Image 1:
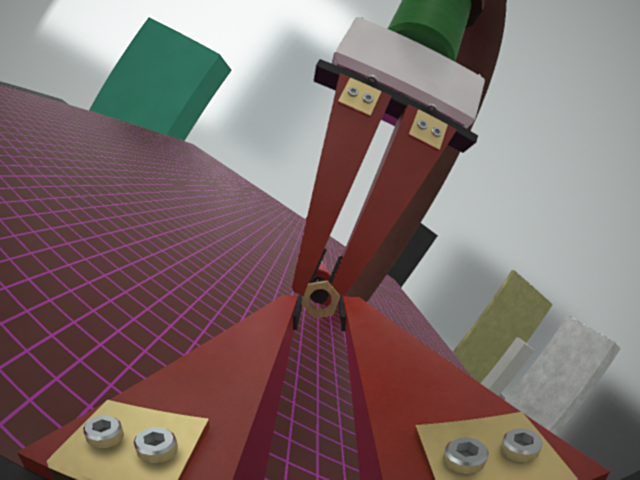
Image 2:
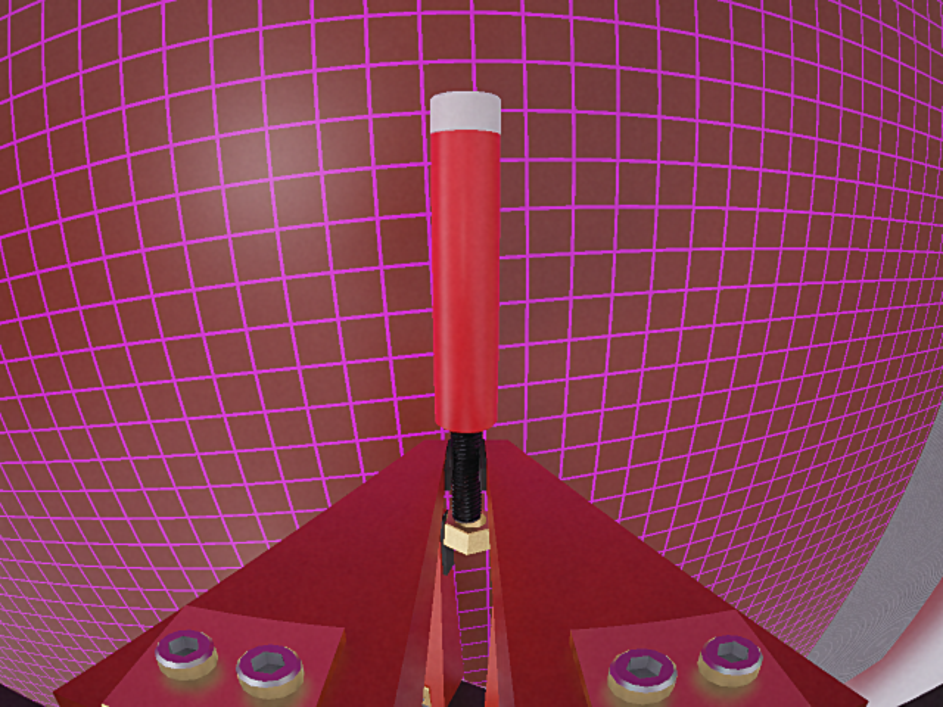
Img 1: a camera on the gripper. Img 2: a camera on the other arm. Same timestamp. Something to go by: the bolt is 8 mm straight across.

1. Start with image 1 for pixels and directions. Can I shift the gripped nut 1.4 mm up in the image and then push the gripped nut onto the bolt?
Not yet. Tilt the gripped nut's tail end 3° right and 3° down in the image, pivoting on its leading end. Then make that move, and guide it straight on.
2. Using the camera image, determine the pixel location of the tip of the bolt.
(319, 294)
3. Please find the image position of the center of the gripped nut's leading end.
(320, 298)
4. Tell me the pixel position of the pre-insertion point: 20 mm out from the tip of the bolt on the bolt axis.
(321, 303)
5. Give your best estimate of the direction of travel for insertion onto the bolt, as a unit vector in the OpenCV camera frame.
[-0.03, 0.00, 1.00]
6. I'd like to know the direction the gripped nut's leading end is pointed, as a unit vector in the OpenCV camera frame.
[0.01, 0.05, 1.00]
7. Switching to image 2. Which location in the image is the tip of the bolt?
(466, 516)
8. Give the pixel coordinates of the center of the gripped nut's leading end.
(470, 518)
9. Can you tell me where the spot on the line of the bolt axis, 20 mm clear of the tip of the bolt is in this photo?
(467, 572)
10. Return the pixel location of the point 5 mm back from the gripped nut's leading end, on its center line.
(469, 533)
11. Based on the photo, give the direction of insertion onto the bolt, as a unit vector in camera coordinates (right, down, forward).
[0.00, -0.96, -0.28]
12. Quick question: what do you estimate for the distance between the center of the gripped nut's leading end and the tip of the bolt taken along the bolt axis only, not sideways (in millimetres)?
1.6 mm
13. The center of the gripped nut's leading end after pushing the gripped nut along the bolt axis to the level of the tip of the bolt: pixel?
(470, 513)
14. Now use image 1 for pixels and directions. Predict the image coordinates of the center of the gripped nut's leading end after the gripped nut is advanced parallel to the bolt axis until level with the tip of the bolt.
(320, 297)
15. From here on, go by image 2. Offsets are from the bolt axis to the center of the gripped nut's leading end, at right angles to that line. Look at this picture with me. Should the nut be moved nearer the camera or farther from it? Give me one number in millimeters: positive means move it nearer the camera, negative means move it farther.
+1.1 mm
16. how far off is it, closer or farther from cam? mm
farther, 1.1 mm
